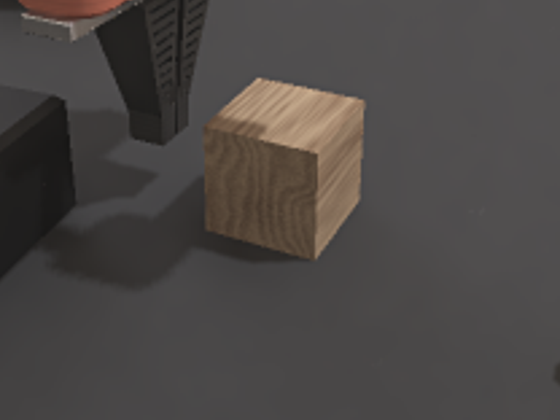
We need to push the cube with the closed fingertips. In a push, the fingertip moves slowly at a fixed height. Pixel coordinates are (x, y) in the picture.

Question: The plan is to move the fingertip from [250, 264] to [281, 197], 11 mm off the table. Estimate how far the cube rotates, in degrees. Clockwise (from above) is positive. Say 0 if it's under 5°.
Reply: 0

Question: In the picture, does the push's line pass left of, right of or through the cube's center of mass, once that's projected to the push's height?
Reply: Through it

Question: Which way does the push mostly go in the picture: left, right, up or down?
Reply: up
